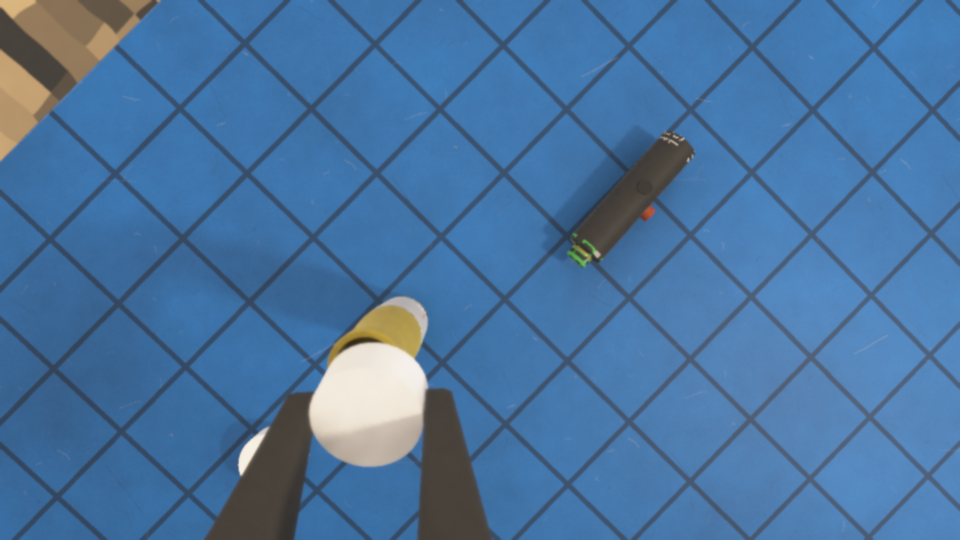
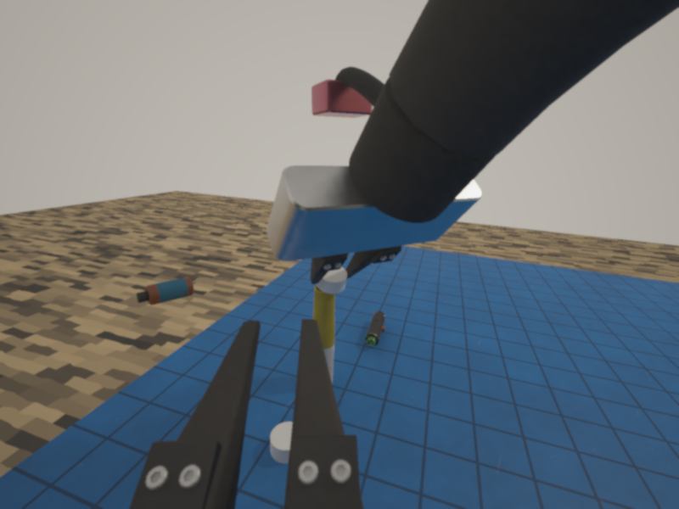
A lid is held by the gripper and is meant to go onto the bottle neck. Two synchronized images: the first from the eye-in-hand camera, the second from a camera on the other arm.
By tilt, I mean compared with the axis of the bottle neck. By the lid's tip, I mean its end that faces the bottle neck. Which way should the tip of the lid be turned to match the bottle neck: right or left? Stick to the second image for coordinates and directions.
Right
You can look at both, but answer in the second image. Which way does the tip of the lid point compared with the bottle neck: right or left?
Left
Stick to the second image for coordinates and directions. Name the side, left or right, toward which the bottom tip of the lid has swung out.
left
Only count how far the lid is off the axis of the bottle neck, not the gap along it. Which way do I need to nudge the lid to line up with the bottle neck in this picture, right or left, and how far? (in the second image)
Left, 5.0 mm
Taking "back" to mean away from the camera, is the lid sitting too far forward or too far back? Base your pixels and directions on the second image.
too far forward
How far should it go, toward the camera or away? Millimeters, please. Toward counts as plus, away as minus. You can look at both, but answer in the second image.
-2.4 mm
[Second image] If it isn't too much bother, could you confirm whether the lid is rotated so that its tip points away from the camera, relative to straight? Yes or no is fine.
Yes
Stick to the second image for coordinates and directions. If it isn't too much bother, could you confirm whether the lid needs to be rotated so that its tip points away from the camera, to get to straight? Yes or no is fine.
No
